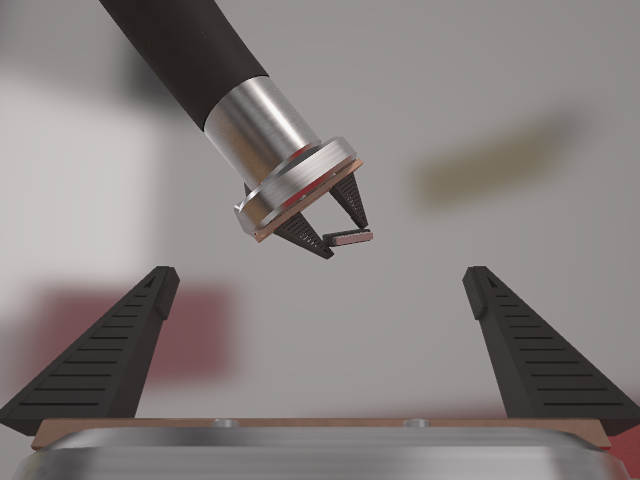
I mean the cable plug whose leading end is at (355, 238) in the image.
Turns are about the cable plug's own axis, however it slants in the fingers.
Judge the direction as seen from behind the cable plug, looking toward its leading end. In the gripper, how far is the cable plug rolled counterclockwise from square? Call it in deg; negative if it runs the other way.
26
